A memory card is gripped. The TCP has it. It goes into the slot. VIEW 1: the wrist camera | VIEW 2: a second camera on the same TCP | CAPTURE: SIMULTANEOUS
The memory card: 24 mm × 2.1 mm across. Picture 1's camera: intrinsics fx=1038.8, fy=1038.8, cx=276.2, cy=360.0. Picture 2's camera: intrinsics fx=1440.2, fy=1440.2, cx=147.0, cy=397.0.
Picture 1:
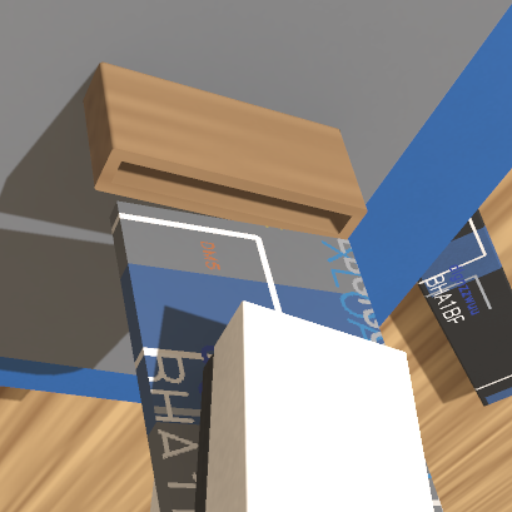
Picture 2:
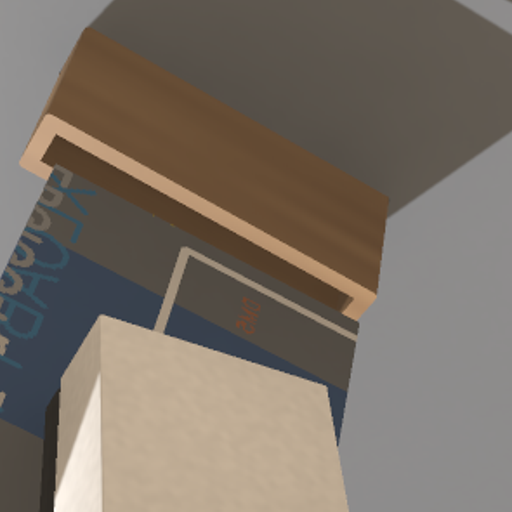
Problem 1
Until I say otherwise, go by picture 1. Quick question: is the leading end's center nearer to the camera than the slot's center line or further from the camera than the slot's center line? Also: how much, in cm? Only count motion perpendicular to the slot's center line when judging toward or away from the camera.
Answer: 0.0 cm

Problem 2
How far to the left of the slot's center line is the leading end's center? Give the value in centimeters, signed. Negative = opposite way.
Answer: +0.1

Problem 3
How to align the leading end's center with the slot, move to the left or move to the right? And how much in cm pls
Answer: Right, 0.1 cm

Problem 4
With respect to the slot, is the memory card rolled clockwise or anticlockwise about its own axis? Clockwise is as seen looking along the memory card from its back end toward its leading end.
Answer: Anticlockwise

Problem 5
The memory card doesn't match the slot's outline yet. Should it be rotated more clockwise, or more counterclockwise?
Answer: It should be rotated more clockwise.

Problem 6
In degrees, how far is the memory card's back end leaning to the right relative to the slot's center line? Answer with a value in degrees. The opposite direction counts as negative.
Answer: +1

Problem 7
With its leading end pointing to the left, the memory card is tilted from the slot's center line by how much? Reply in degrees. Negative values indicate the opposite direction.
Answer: +1
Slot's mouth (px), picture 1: [237, 200]
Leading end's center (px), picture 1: [234, 227]
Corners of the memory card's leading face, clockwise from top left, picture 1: [116, 199], [348, 238], [338, 252], [109, 215]
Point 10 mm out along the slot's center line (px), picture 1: [256, 277]
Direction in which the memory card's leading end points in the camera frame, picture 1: [-0.21, -0.79, 0.57]
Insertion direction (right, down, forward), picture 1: [-0.19, -0.79, 0.58]
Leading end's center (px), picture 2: [204, 253]
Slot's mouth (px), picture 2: [199, 230]
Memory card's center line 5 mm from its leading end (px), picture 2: [190, 296]
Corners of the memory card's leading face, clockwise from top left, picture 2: [56, 162], [360, 321], [344, 339], [45, 183]
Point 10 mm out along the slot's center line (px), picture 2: [174, 319]
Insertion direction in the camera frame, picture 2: [0.19, -0.67, 0.71]
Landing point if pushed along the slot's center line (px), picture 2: [211, 227]
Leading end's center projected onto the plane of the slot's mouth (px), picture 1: [229, 204]

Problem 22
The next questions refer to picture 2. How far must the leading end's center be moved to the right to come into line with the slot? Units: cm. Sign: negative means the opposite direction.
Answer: -0.1
